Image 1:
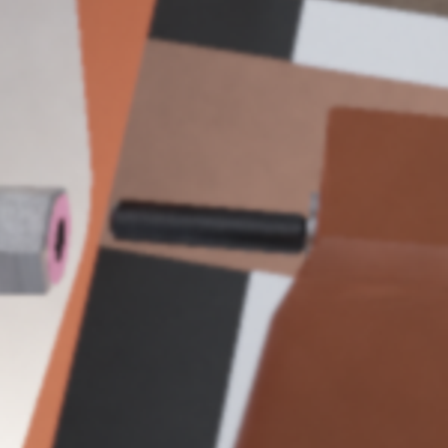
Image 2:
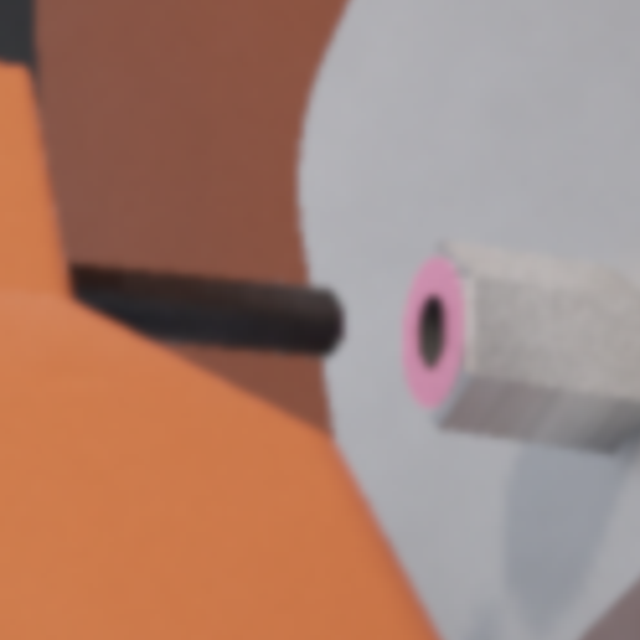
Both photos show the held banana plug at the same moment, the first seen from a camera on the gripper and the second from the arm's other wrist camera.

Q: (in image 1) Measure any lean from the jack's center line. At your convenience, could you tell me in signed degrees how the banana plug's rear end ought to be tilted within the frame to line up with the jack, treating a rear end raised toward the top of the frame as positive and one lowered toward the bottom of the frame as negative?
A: +3.5°
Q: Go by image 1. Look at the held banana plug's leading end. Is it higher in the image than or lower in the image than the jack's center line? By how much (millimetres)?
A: higher, 1.9 mm
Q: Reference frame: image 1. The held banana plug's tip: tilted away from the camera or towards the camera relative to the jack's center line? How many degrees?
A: away, 2.8 degrees
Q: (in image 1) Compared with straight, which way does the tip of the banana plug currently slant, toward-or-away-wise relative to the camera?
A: Away from the camera
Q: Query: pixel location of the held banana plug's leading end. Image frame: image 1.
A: x=112, y=219
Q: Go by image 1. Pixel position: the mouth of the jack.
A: x=59, y=239
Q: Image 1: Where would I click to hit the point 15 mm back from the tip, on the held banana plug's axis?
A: x=275, y=232
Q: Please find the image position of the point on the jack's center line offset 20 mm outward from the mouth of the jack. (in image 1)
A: x=279, y=243
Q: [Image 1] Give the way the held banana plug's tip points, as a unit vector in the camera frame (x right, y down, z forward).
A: [-0.99, -0.10, -0.08]
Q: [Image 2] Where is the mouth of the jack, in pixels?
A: x=432, y=331
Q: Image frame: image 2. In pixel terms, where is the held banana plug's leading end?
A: x=336, y=324
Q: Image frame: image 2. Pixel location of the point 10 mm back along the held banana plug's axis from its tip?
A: x=163, y=307
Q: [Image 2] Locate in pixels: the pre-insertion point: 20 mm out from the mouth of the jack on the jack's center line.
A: x=72, y=277
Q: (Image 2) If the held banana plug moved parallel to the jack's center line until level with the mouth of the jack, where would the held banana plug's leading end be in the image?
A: x=417, y=336
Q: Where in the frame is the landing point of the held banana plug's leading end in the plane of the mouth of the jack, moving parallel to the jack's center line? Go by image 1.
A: x=60, y=218
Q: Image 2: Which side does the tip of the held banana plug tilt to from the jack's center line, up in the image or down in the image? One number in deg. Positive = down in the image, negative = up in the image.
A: -3.0
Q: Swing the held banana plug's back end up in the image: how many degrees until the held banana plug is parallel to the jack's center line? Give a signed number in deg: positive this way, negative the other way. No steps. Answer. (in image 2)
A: 3.0
